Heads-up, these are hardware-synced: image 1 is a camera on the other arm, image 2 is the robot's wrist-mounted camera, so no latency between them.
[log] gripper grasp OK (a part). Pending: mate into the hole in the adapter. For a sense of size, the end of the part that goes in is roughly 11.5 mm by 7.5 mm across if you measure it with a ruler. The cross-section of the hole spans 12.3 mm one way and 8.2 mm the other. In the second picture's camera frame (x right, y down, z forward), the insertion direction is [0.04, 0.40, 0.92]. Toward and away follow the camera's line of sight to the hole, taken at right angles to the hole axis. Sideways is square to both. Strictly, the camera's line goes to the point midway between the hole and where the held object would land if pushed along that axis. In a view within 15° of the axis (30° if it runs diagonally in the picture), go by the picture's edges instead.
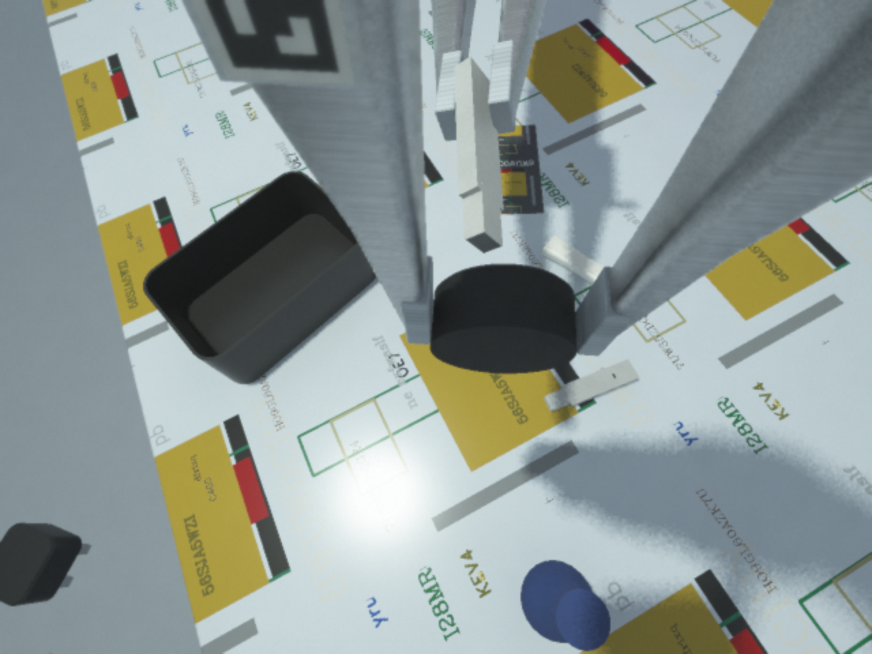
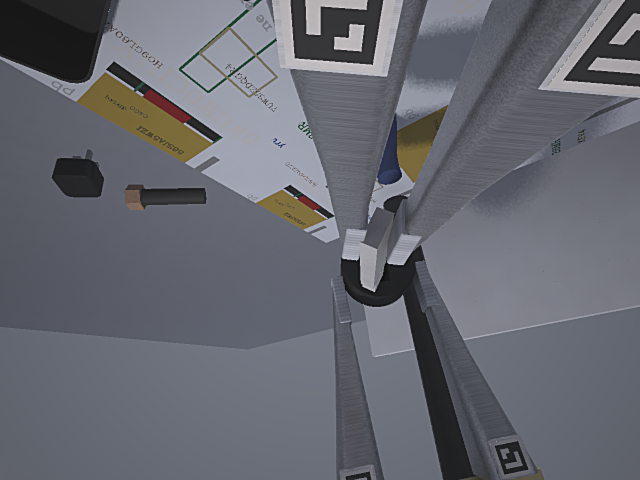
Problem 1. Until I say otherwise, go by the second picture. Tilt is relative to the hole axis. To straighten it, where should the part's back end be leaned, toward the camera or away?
It should be leaned away from the camera.
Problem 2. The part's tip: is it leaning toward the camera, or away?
away
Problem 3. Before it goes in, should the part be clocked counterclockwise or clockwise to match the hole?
counterclockwise
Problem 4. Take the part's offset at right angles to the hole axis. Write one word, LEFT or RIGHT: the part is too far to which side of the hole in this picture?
LEFT
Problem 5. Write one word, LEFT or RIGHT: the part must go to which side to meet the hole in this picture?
RIGHT
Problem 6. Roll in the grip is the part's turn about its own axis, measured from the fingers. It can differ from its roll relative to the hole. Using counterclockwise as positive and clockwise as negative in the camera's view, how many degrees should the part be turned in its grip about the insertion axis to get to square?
+20°
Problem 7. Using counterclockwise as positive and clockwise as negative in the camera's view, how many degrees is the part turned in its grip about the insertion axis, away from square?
-20°
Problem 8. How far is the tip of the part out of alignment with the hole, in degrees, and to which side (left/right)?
4 degrees, right
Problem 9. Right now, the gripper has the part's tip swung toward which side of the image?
Right
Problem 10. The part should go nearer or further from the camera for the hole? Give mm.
Further, 11.2 mm.
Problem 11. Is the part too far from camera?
No
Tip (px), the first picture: [483, 243]
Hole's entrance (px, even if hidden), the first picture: [507, 286]
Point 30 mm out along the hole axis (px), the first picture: [508, 210]
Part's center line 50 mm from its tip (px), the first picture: [477, 123]
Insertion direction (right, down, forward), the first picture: [-0.07, 0.93, -0.37]
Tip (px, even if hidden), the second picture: [372, 280]
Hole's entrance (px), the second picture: [381, 271]
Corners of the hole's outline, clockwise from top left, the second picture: [373, 263], [386, 262], [390, 280], [376, 282]
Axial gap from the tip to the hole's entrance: 11.3 mm
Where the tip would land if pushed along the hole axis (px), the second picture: [370, 286]
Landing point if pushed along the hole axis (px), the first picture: [482, 274]
